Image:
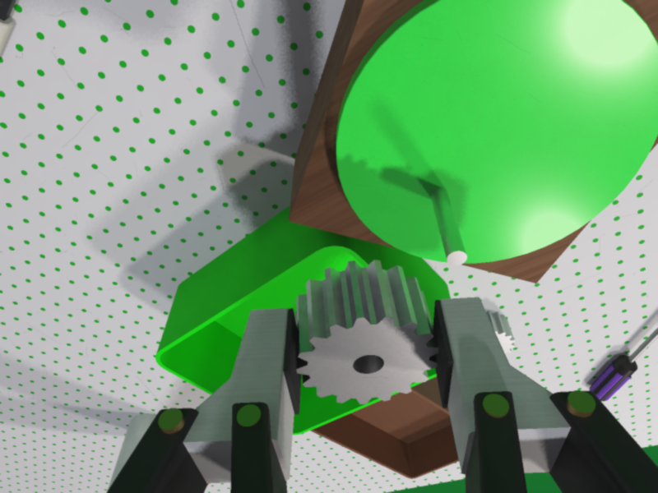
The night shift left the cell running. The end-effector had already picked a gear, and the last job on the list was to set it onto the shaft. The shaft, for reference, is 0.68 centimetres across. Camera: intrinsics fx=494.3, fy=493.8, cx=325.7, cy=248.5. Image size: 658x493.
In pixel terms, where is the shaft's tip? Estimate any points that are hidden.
(456, 258)

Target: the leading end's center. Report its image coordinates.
(359, 307)

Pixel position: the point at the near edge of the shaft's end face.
(456, 251)

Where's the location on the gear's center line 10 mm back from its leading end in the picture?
(364, 337)

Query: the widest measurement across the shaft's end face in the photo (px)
20

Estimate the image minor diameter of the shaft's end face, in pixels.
14

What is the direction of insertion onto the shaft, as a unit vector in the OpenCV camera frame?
[0.01, -0.67, 0.75]

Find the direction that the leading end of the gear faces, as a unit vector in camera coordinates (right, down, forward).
[-0.07, -0.65, 0.75]

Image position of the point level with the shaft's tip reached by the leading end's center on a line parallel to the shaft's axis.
(354, 216)

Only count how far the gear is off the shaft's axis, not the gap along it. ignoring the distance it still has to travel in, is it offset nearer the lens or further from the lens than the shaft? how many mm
nearer the lens, 26.2 mm

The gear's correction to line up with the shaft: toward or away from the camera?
Away

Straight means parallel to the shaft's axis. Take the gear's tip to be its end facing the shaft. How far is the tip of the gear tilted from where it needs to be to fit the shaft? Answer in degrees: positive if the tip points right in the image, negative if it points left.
-4°

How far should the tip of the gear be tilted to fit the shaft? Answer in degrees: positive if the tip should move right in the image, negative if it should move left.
+4°
